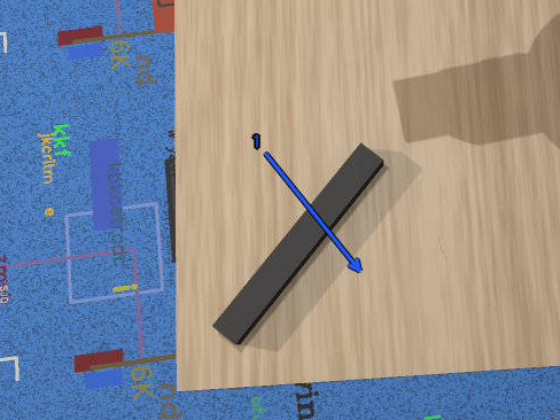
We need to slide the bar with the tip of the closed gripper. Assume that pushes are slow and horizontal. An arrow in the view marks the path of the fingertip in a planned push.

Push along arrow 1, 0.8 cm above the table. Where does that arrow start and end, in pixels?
From [266, 154] to [359, 269]

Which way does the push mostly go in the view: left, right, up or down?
down

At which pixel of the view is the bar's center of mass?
[301, 242]

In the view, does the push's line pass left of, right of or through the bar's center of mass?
Right of it

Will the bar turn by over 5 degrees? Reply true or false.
true
